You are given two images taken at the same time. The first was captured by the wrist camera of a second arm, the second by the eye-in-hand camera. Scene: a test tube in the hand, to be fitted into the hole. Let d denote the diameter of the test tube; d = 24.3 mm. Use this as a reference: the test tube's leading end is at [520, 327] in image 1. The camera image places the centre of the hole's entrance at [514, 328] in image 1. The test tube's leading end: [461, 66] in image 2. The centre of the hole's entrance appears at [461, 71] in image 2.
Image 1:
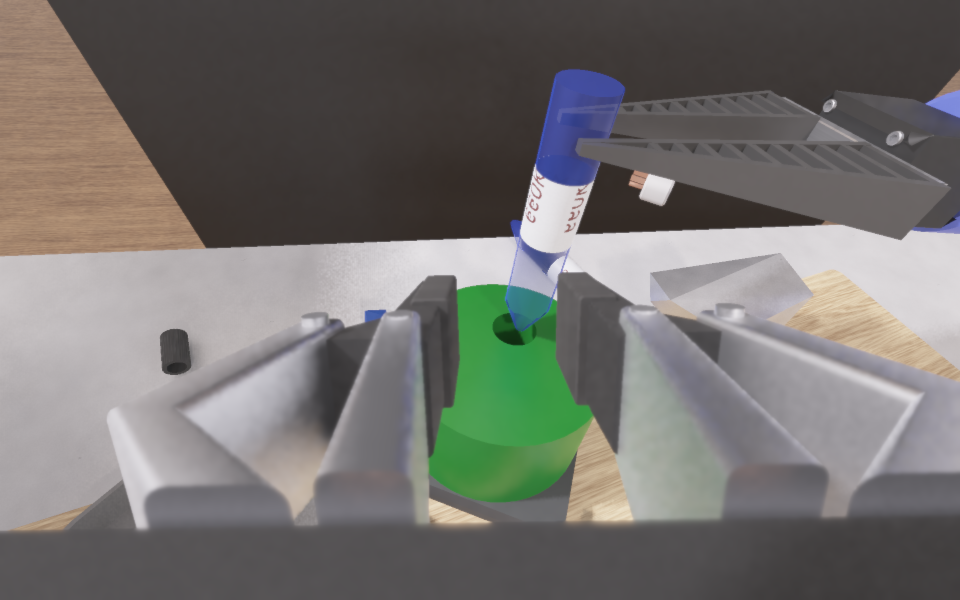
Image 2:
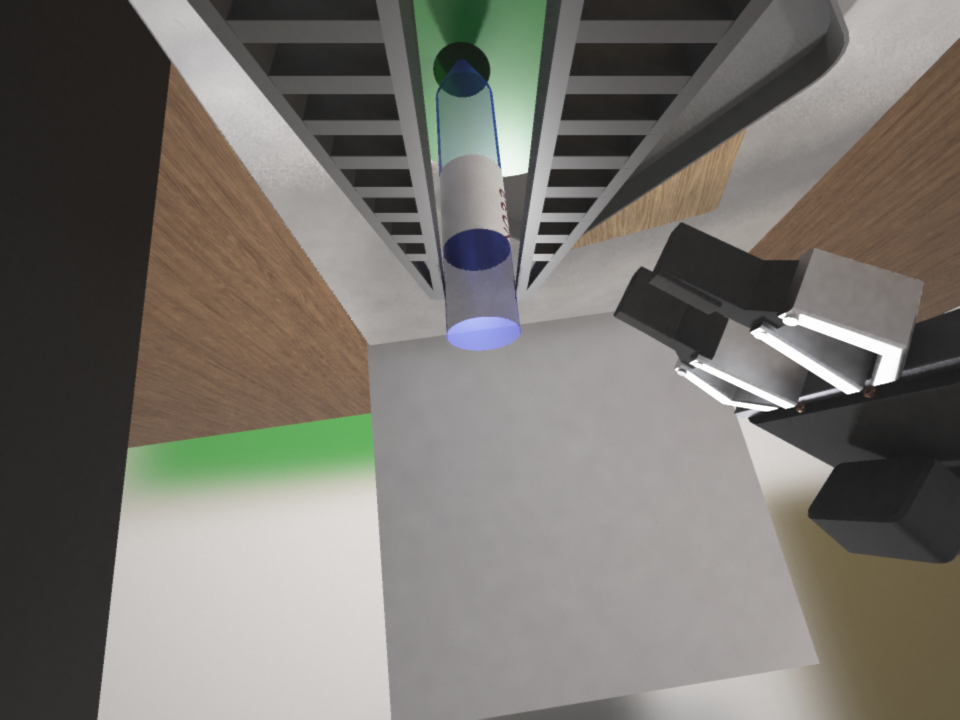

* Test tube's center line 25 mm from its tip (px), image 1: [529, 297]
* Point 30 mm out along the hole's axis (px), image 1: [523, 289]
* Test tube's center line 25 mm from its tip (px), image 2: [464, 105]
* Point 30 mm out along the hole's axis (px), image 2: [460, 119]
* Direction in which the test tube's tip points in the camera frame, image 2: [-0.07, -0.92, 0.39]
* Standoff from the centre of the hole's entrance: 0.13 cm
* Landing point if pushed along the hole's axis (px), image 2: [461, 64]
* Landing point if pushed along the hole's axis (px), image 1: [520, 328]
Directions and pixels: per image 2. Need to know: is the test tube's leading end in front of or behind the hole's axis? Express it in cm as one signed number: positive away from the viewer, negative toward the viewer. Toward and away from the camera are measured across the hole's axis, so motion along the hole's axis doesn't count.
-0.33
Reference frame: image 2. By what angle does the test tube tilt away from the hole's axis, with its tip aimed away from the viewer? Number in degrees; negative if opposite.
0.7
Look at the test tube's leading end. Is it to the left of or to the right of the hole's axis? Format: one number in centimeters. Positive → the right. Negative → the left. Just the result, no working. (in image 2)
-0.02
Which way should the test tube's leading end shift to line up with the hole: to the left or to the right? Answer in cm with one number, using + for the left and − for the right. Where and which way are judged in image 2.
-0.02
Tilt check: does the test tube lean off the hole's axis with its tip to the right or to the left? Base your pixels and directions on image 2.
Left
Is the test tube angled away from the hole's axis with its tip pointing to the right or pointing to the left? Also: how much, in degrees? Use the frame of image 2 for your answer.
Left, 3.9°
